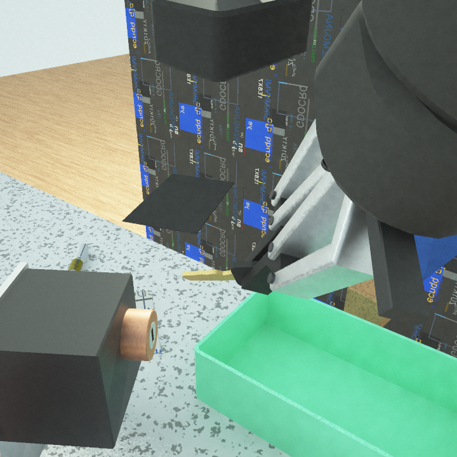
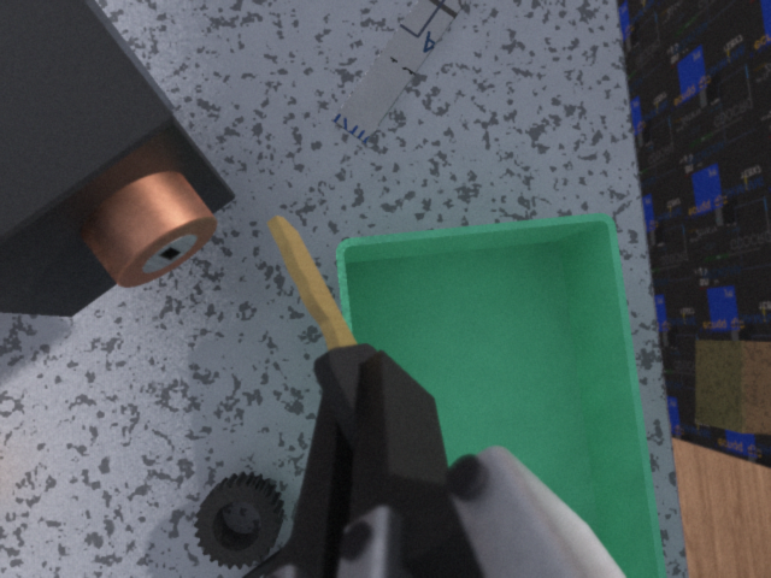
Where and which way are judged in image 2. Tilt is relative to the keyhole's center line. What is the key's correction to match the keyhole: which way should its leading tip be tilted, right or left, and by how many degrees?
Left, 11 degrees
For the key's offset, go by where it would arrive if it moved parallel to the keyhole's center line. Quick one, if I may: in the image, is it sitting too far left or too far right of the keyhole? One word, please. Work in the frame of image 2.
right
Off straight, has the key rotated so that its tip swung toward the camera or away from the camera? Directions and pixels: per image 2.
Away from the camera
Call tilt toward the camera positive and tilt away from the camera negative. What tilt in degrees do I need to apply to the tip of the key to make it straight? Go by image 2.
+10°
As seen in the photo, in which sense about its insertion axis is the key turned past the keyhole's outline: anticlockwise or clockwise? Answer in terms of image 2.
anticlockwise
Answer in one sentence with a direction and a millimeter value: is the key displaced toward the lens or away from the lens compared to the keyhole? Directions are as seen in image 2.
It is displaced 23.9 mm toward the lens.
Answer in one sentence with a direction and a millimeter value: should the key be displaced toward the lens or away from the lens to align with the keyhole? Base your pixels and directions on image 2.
It should be displaced 23.9 mm away from the lens.
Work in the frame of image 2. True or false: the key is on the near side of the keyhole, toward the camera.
True
